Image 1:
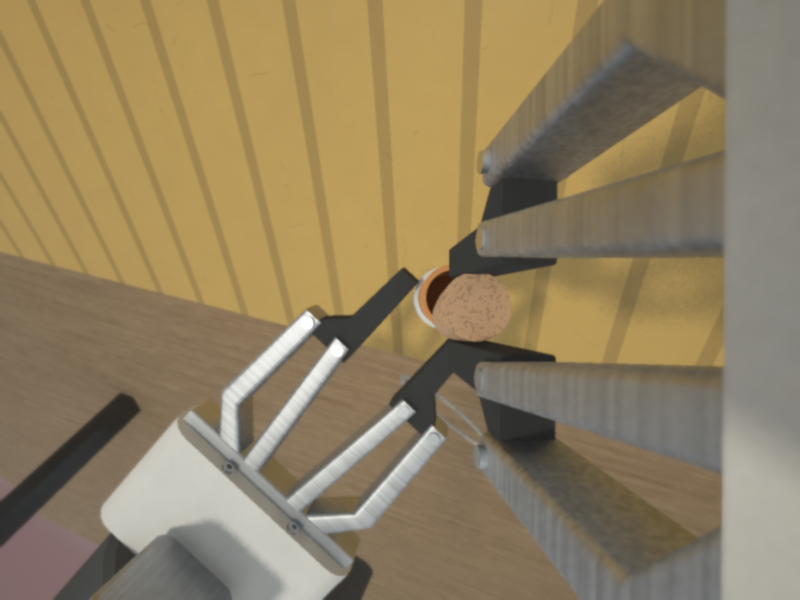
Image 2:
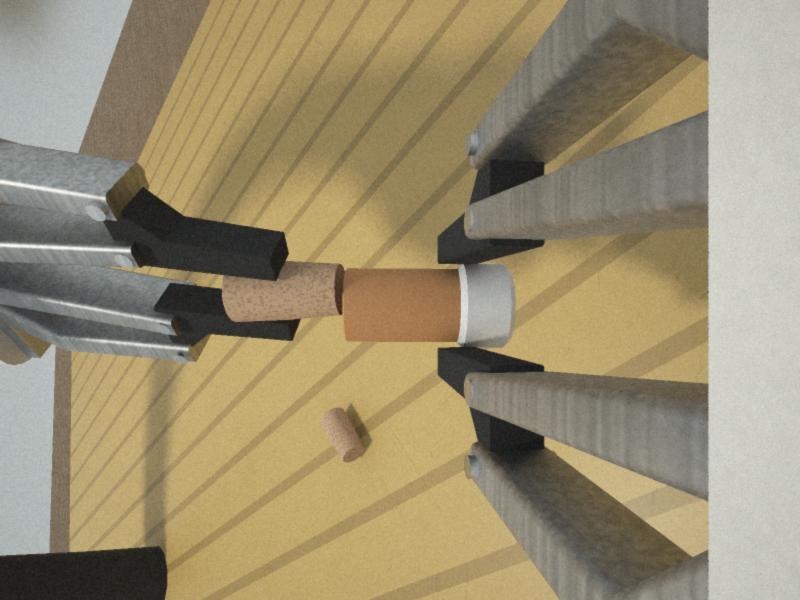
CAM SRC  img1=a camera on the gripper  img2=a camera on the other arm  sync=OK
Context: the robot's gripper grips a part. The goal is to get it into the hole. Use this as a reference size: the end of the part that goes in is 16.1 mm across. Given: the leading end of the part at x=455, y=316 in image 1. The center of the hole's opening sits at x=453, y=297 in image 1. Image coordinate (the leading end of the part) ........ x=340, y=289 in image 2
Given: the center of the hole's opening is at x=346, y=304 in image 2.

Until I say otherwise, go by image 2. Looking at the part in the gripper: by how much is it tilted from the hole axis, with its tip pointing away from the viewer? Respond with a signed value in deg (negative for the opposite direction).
-8
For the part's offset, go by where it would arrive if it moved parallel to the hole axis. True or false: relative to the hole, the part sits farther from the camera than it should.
False
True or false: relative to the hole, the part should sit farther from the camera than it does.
True
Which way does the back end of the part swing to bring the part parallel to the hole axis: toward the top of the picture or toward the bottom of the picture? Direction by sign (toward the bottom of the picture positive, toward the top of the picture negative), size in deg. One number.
-1
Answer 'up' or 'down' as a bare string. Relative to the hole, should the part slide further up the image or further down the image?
down
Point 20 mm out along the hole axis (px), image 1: x=460, y=297
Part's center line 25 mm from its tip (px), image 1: x=472, y=308
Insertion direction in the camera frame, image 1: [0.01, -0.01, 1.00]
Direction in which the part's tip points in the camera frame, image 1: [-0.07, 0.10, 0.99]
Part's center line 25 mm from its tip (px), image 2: x=252, y=290
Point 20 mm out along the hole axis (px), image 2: x=274, y=304
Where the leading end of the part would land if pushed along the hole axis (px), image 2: x=344, y=289
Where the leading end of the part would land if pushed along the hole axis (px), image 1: x=454, y=316
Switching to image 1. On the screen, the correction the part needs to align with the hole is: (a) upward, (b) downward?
(a) upward
